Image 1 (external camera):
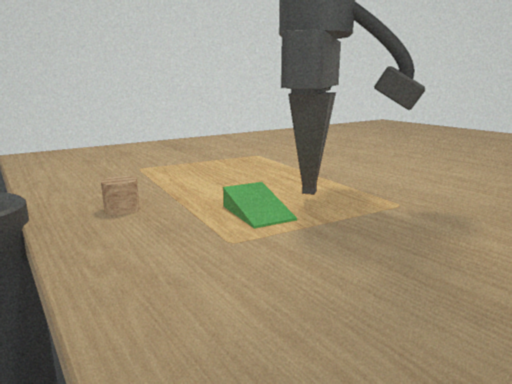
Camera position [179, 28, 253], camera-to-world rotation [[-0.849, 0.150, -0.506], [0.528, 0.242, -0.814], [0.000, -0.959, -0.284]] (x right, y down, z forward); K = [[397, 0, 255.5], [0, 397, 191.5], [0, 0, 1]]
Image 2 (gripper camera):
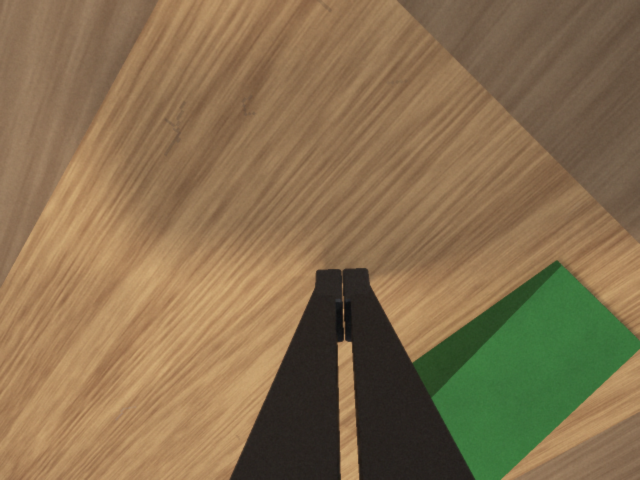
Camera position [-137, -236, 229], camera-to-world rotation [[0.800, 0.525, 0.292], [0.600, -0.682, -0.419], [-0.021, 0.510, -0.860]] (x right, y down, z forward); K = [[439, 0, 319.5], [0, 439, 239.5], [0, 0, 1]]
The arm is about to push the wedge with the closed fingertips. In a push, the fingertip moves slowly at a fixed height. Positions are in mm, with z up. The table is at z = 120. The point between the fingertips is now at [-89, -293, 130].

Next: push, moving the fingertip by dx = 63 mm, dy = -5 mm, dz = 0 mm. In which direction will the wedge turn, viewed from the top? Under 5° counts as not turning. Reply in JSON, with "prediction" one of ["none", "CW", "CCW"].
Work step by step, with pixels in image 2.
The push goes from [342, 288] to [483, 391].
In image 2, it goes mostly right.
The center of mass is at [490, 393]. Projected to the push's height, it's at [492, 398].
The push's line passes through the center of mass.
Pushing right, through the center of mass, slides it with almost no turn.
Answer: {"prediction": "none"}
